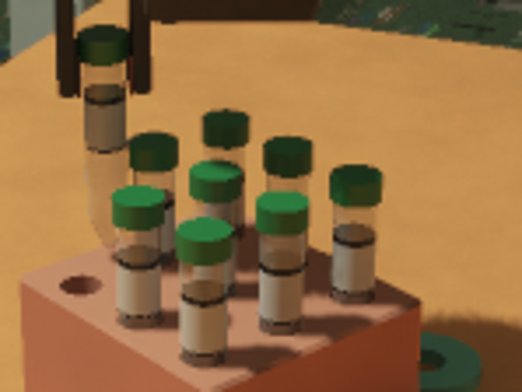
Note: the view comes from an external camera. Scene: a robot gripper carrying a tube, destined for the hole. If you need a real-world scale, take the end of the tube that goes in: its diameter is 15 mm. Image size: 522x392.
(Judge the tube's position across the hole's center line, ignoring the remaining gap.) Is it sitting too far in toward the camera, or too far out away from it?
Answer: Too far out away from it
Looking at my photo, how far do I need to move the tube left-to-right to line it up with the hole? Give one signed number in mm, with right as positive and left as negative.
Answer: -10.7 mm
